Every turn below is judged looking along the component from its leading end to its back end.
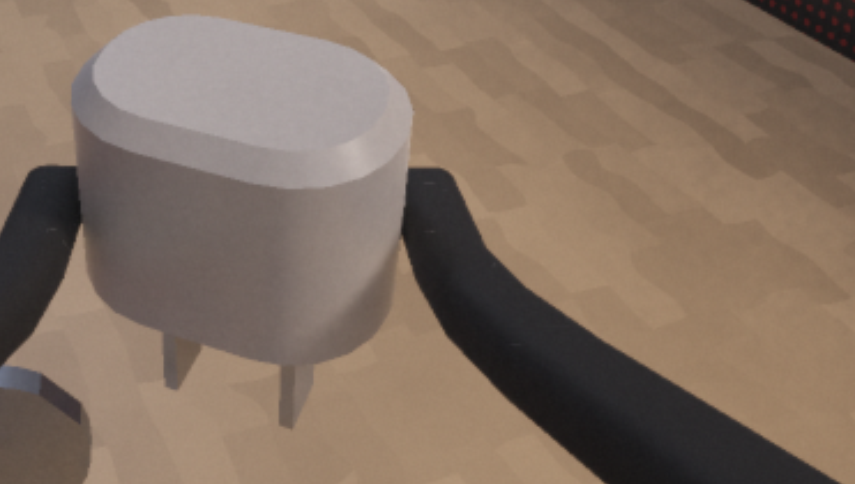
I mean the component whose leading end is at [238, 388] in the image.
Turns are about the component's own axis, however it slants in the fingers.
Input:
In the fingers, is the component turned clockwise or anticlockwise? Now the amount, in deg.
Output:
22 degrees anticlockwise

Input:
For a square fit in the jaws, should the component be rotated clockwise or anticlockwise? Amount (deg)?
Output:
22 degrees clockwise
